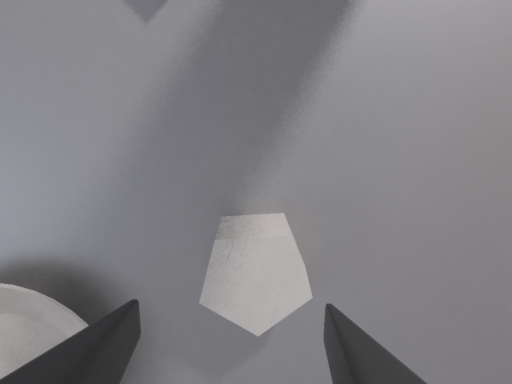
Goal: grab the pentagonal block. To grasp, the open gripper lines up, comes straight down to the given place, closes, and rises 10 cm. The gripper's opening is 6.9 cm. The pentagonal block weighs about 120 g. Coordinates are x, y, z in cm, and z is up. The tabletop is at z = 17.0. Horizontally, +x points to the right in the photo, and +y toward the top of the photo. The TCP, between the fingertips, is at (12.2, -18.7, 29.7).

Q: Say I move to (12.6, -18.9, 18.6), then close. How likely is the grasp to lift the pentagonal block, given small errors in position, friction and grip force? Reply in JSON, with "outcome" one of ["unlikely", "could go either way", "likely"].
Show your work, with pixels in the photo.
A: Open fingertips: (198, 223) and (304, 225)
Their height above the table: 1.6 cm
Way in: clear.
The fingers overlap it by 2.8 cm from their tips.
Width at the pads: 4.9 cm
Once gripped, the pads press on it about 20° from head-on.
Weight: about 120 g
Center of mass: (255, 267), 2.7 cm horizontally from the middle of where it's gripped
The pads can hold that.
Answer: {"outcome": "likely"}
